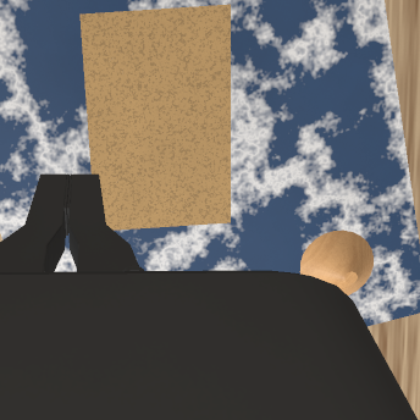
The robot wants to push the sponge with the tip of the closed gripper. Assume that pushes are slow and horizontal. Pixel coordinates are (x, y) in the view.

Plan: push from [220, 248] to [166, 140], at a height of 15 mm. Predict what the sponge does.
It slides along with almost no turn.
